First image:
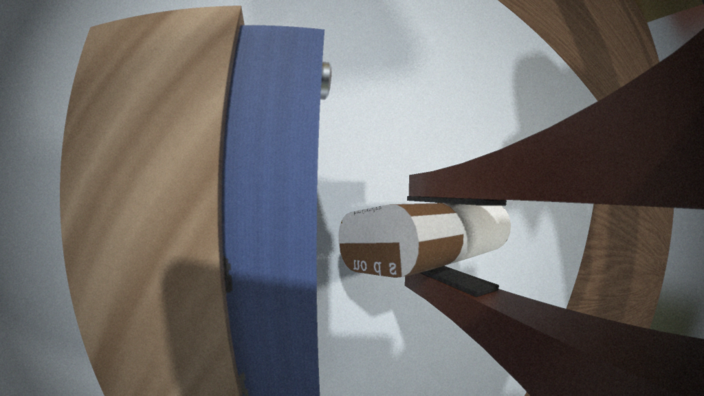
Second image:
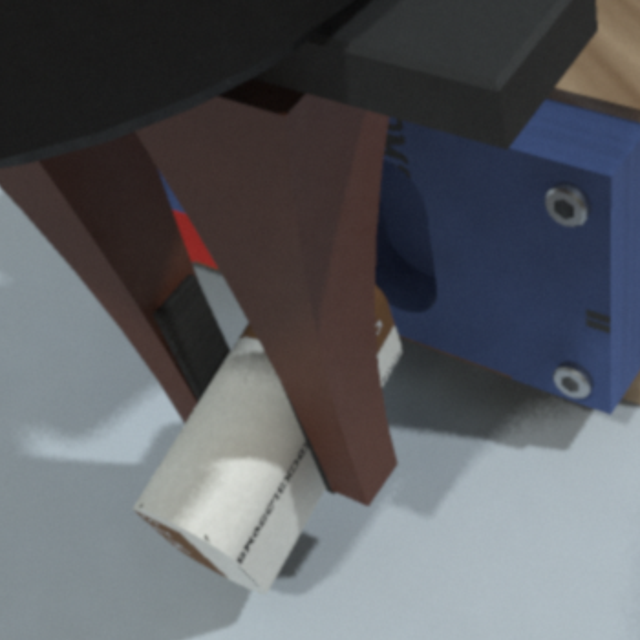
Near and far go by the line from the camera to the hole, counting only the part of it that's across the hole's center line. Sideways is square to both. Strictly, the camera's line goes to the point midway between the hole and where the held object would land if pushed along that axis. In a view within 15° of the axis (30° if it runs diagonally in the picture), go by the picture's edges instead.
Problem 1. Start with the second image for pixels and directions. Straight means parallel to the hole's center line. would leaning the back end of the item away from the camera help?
no
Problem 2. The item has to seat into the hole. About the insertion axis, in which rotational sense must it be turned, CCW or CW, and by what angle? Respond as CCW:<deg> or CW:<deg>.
CCW:10
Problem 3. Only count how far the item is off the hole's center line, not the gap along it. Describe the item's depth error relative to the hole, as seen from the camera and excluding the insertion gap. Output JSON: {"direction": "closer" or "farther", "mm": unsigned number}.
{"direction": "closer", "mm": 1.5}
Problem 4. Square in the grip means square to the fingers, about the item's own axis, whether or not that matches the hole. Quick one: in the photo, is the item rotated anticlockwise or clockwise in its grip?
It's rotated clockwise in its grip.
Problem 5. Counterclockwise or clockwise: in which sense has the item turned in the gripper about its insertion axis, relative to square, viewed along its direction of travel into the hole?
Clockwise
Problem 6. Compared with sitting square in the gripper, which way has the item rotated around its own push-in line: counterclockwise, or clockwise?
It has rotated clockwise, by 10 degrees.
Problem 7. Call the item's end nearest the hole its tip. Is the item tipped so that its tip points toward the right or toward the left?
Its tip points toward the left.
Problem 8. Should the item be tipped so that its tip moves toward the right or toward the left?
Its tip should move toward the right.
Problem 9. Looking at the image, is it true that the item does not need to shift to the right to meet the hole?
Yes
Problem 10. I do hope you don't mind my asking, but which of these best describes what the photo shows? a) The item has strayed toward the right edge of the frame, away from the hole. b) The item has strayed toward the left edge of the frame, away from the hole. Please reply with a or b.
a
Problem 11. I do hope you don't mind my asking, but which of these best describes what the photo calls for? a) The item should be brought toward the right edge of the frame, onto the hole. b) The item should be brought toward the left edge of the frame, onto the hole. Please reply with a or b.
b
